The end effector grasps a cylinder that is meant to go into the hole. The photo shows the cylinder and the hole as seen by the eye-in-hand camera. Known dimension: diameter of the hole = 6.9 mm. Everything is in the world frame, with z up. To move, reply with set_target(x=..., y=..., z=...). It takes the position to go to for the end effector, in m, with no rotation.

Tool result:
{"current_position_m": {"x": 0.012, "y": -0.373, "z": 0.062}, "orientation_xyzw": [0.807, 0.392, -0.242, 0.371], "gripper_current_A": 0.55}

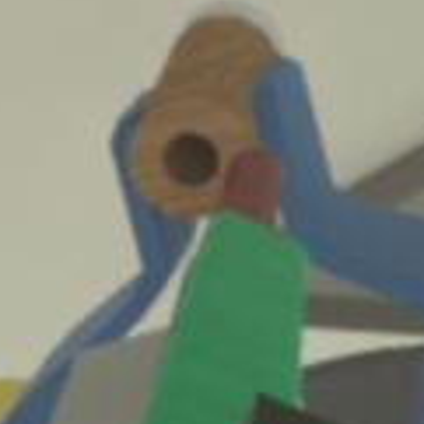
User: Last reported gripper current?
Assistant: 0.55 A

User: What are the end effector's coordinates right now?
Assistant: {"x": 0.012, "y": -0.373, "z": 0.062}
